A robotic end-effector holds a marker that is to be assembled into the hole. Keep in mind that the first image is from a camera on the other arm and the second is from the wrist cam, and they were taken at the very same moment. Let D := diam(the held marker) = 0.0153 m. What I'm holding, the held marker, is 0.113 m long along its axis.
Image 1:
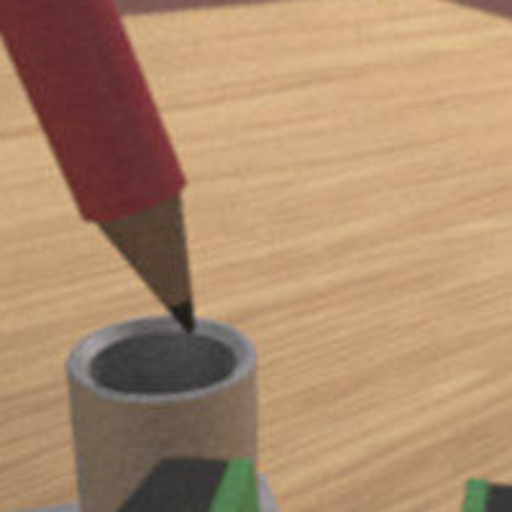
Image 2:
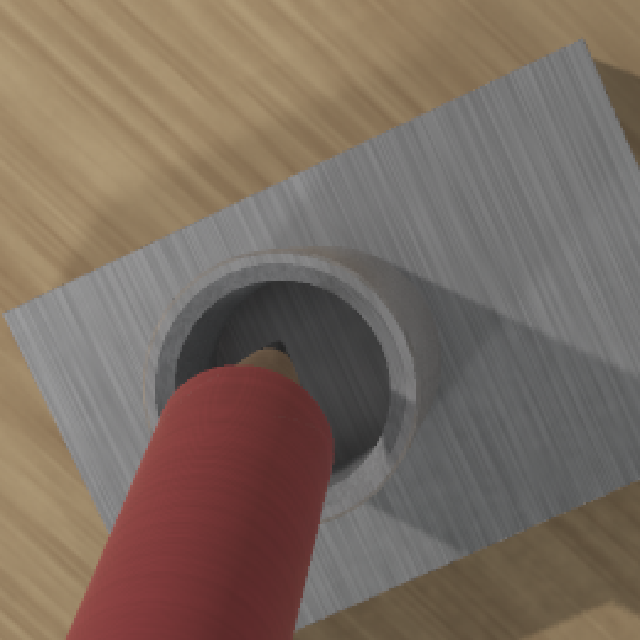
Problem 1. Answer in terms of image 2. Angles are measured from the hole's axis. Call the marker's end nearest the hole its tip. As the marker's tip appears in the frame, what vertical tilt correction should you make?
Tip tilted down

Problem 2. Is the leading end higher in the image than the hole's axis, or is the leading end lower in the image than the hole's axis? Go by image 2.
higher

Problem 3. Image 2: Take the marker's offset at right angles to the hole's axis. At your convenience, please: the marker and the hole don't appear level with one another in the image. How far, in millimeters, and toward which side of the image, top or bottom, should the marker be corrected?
Toward the bottom, 4.5 mm
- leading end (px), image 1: (191, 330)
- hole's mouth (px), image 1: (163, 354)
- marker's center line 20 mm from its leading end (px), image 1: (138, 207)
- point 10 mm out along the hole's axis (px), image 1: (160, 294)
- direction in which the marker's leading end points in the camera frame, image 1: [0.26, 0.88, 0.40]
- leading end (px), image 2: (277, 348)
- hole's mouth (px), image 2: (279, 391)
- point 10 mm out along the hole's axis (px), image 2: (266, 400)
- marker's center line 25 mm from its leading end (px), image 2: (238, 467)
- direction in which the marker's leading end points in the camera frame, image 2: [0.07, -0.50, 0.86]
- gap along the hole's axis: 4.6 mm
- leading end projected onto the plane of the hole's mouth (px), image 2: (283, 345)
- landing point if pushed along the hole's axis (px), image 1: (192, 358)

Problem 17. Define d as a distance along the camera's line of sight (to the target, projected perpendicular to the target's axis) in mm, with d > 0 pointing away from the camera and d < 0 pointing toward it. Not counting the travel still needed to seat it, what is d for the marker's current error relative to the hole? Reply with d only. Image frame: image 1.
-1.7

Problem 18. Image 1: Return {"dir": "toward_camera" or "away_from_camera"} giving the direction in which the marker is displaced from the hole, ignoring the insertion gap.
{"dir": "toward_camera"}
